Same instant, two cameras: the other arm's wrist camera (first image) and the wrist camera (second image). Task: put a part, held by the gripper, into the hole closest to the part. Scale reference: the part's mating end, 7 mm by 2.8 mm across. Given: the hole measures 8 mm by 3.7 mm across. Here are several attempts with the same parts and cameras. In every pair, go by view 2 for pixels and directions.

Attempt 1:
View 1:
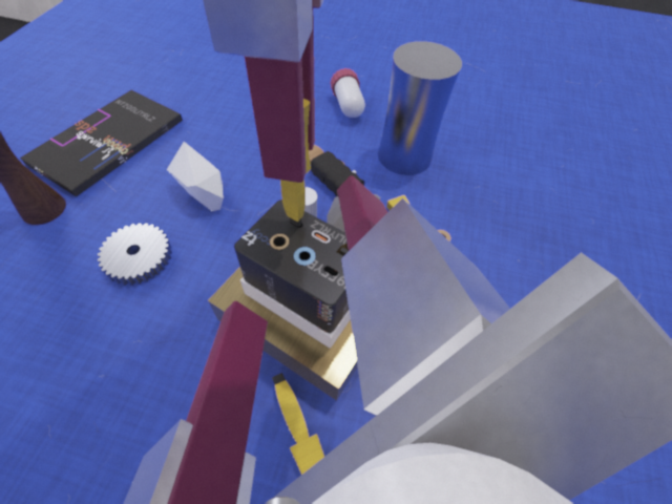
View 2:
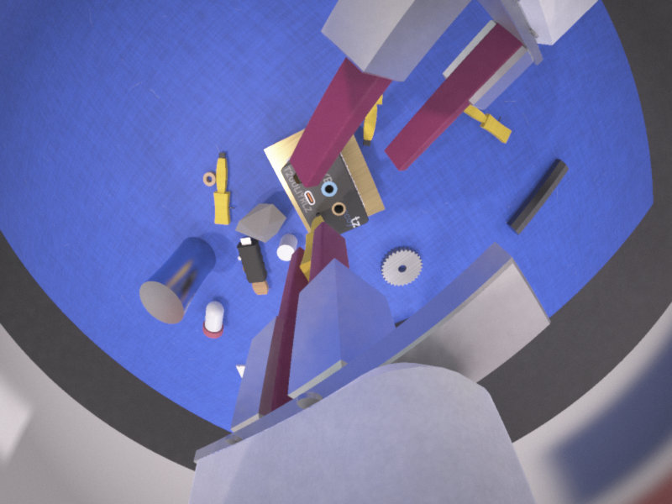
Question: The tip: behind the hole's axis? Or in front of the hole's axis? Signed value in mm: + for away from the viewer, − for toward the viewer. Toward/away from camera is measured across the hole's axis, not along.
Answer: 0.3

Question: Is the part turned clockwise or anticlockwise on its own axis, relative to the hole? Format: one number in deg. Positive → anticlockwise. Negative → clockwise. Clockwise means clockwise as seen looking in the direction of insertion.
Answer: 0

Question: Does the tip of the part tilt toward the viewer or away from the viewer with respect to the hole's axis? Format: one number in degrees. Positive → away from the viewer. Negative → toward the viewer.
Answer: 0

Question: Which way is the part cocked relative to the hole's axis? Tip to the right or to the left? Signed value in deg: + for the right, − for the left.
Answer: 0

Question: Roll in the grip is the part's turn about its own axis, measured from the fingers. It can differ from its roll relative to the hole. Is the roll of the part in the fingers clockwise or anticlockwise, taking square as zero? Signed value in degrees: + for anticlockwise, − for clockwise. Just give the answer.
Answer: -24

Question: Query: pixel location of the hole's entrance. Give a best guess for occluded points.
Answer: (319, 217)

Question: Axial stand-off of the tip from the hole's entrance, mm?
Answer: 0.2 mm

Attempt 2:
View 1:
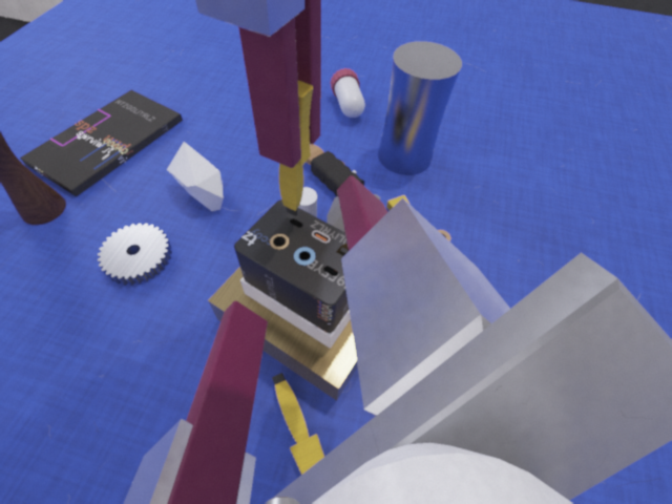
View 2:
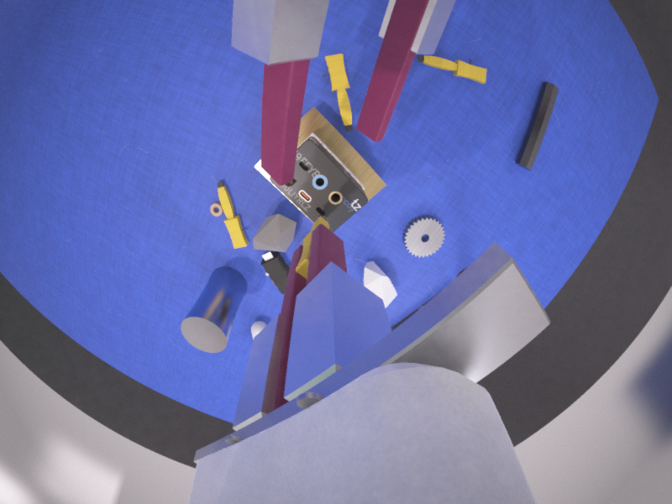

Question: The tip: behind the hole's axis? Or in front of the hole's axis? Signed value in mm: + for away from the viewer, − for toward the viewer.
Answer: 3.5

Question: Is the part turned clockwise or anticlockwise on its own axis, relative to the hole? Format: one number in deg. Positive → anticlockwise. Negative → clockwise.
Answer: 5

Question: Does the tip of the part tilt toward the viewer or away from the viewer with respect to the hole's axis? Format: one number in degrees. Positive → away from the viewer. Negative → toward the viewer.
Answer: 0

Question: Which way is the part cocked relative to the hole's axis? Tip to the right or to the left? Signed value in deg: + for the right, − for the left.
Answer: 2

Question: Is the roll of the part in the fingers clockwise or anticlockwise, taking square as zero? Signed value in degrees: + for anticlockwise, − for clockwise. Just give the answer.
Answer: 0

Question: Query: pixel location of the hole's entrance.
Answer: (320, 211)

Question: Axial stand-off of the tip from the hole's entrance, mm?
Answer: 4.9 mm

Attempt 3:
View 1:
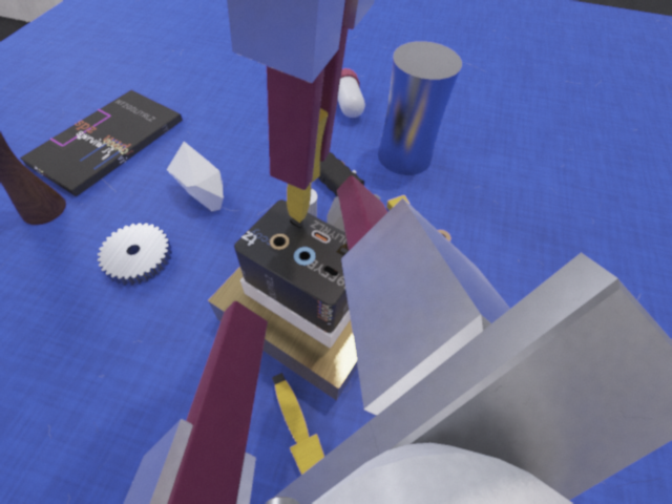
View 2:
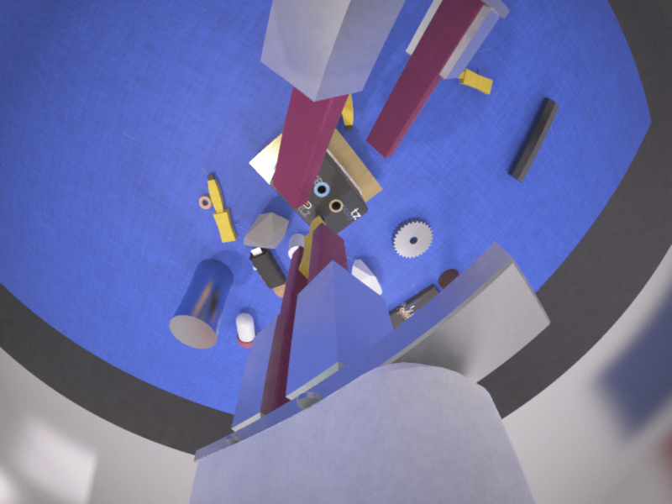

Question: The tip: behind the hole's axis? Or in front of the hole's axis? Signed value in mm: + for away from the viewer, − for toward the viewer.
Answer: -0.3

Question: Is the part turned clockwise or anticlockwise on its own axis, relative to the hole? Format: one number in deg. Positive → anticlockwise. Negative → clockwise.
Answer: -2

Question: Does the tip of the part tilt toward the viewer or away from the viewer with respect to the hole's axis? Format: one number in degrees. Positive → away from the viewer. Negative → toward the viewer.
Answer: 5

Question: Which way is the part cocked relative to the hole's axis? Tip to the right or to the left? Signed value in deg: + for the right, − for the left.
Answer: 3

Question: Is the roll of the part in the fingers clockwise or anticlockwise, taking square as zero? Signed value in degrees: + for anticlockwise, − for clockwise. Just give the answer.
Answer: -12

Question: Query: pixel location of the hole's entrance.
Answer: (319, 218)

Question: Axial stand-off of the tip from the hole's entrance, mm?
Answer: 0.7 mm

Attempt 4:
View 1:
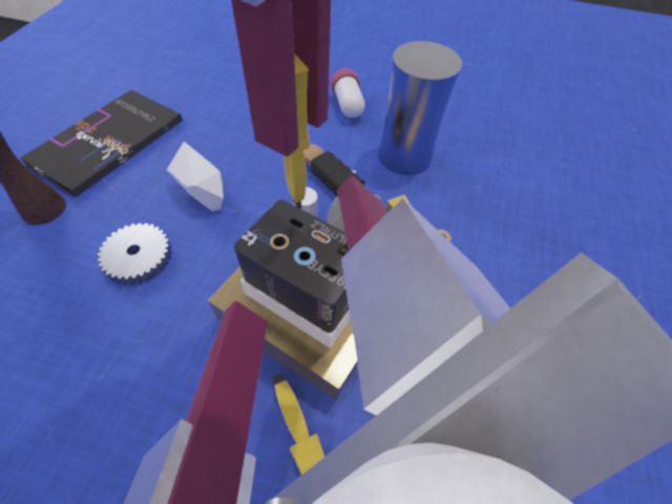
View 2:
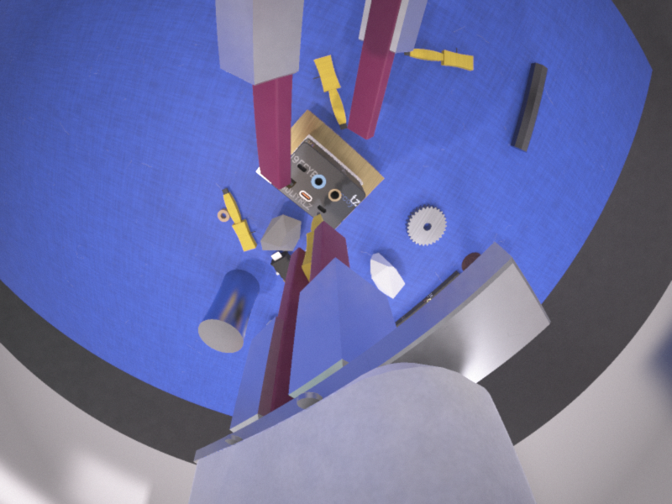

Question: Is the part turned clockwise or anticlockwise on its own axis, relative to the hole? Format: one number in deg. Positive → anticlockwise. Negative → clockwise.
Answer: -28

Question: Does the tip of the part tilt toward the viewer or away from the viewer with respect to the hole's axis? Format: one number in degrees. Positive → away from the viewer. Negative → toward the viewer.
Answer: -1

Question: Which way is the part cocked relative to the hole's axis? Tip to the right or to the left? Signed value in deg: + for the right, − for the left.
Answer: 0

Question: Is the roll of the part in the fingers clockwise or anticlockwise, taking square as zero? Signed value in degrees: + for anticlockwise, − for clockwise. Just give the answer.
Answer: -28

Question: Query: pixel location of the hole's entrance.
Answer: (321, 209)

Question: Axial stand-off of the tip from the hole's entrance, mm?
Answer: 14.8 mm

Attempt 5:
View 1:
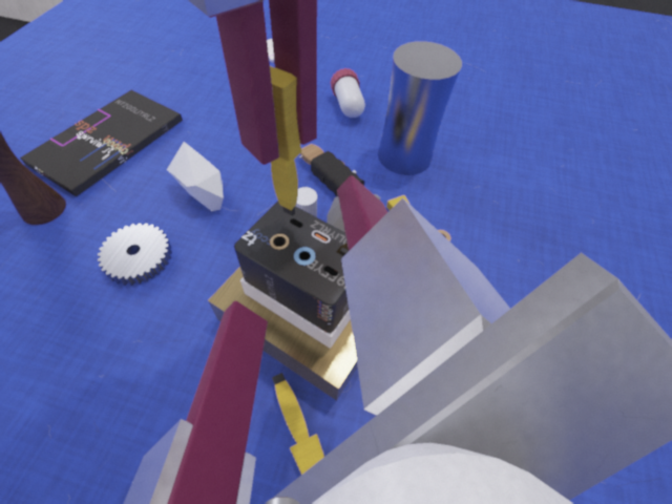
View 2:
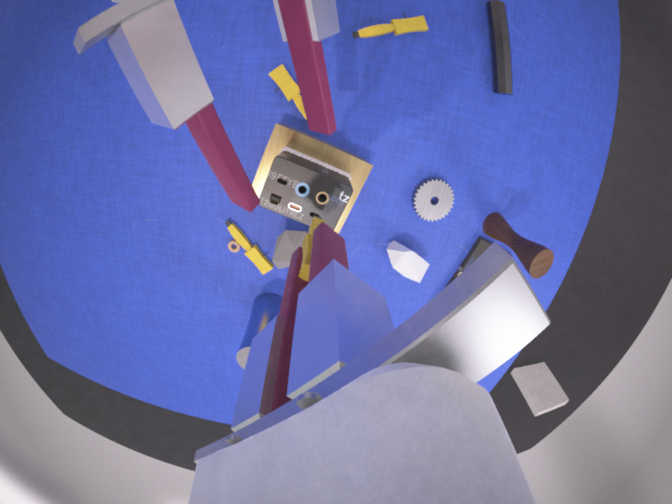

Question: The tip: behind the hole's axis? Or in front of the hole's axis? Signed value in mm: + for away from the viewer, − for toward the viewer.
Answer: -2.3

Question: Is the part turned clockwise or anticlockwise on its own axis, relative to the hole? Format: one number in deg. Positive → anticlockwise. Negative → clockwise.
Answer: 1

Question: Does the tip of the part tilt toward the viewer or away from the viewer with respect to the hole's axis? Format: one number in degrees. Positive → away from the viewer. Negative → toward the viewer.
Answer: 0

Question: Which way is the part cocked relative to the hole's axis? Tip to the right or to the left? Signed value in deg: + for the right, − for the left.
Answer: -1

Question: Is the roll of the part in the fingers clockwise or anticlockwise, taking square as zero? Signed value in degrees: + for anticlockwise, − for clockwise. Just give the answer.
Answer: 18

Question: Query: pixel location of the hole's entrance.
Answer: (314, 215)

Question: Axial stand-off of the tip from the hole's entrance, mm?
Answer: 10.8 mm

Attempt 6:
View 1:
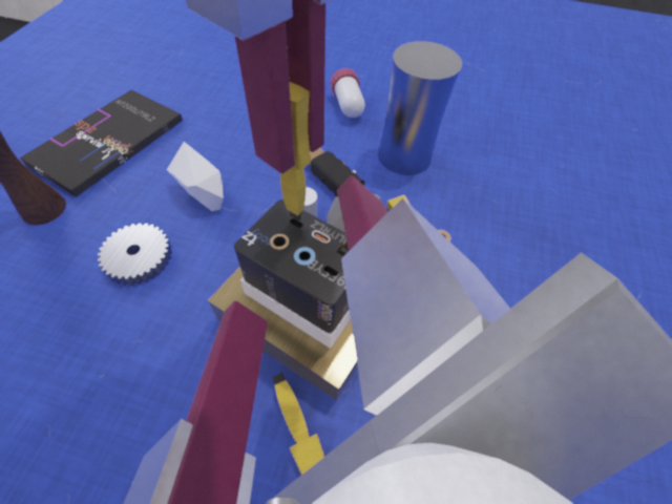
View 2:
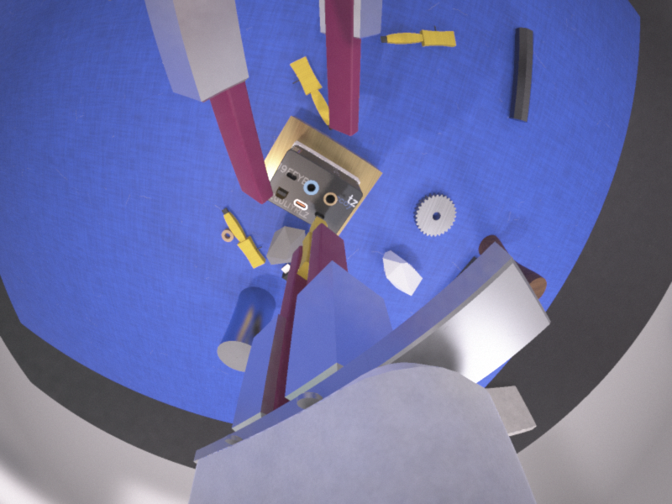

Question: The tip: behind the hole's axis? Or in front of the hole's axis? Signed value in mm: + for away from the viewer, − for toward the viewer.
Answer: 0.1

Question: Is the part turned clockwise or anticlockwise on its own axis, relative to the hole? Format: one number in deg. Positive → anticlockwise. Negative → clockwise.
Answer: 0

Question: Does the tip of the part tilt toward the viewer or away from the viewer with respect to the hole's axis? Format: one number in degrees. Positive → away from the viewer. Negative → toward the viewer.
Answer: 0

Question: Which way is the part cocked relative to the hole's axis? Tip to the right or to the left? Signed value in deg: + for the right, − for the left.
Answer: 0

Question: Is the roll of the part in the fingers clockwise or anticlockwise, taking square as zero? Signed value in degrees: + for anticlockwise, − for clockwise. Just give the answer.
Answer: 9

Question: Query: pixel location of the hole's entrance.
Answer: (319, 215)

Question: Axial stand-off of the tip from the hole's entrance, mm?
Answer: 5.0 mm
